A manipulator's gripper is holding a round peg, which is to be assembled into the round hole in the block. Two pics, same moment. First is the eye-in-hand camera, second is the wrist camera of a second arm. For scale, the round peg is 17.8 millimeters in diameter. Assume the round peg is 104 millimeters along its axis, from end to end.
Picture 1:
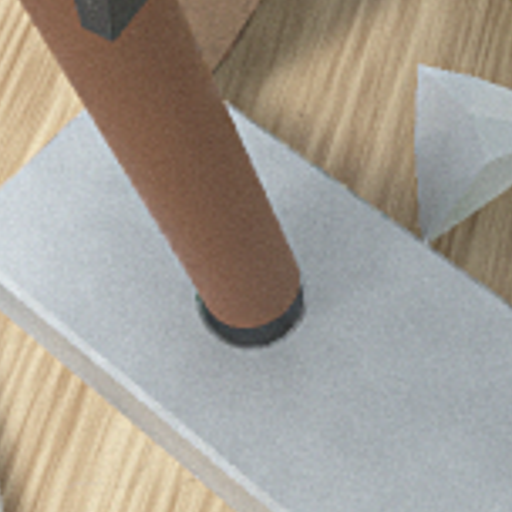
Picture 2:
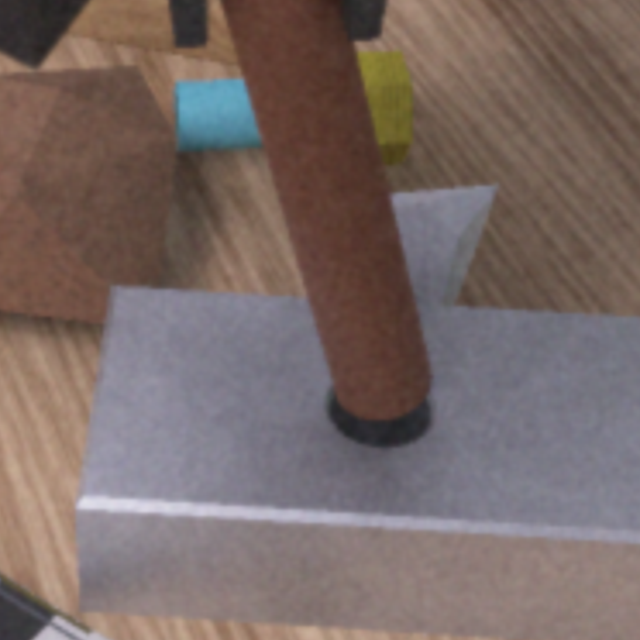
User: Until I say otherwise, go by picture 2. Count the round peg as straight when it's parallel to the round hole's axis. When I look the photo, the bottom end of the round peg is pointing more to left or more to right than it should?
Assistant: right
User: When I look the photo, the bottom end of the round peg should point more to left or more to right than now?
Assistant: left
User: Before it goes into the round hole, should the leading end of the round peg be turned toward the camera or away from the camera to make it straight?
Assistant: toward
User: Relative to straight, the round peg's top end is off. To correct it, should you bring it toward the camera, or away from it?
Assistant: away
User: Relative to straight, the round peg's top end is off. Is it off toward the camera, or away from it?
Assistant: toward
